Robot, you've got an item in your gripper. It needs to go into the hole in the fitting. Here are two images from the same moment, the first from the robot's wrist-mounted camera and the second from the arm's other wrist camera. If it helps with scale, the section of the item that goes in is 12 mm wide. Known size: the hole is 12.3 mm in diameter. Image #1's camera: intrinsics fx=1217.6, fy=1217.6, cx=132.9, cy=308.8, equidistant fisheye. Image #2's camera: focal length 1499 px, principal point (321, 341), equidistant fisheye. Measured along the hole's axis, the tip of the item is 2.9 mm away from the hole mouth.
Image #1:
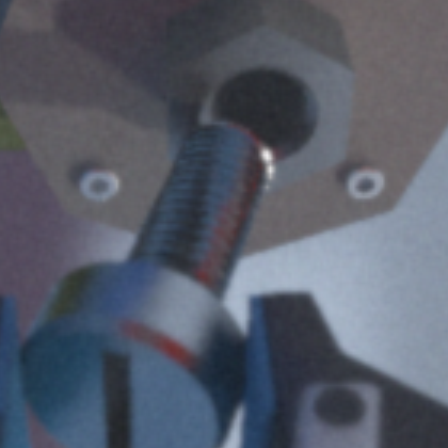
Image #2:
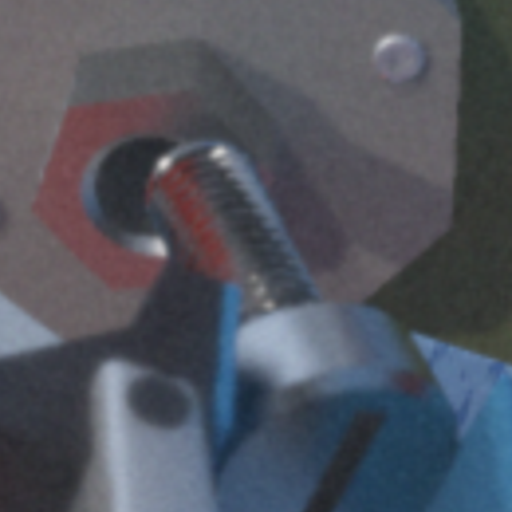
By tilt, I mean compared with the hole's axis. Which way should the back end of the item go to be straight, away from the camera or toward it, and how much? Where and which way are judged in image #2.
Toward the camera, 4 degrees.
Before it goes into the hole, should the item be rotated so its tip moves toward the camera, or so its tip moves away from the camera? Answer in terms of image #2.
It should be rotated so its tip moves away from the camera.
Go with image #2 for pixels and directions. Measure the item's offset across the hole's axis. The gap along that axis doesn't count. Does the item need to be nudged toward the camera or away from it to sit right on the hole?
Away from it
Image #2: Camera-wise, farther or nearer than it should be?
Nearer
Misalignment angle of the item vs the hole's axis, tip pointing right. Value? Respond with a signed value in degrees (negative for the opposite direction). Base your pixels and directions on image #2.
-18
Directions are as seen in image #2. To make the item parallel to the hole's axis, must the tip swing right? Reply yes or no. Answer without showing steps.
yes
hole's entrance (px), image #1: (259, 116)
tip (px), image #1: (227, 159)
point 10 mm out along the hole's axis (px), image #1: (266, 163)
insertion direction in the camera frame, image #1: [0.00, -0.68, 0.74]
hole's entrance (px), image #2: (150, 194)
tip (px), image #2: (200, 185)
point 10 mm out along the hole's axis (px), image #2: (143, 243)
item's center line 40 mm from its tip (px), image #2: (322, 454)
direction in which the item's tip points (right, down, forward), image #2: [-0.31, -0.63, 0.71]
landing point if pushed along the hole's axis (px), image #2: (201, 172)
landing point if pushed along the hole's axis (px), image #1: (226, 145)
